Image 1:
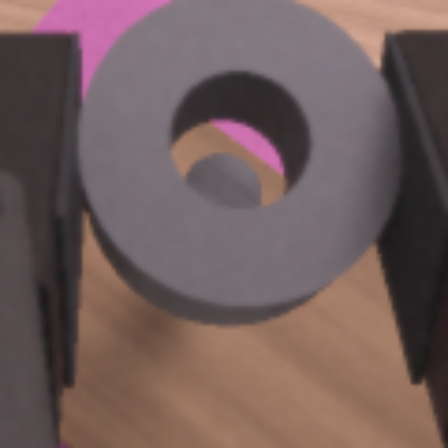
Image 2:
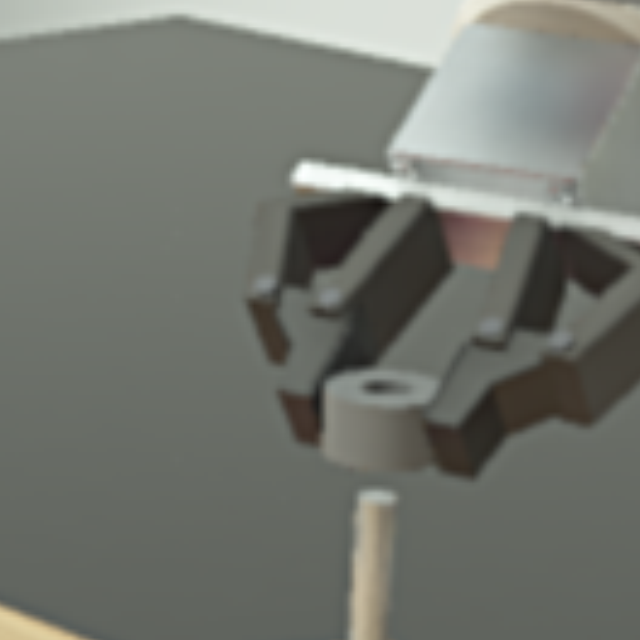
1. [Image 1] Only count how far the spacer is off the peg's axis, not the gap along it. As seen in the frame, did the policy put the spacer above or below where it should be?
Below
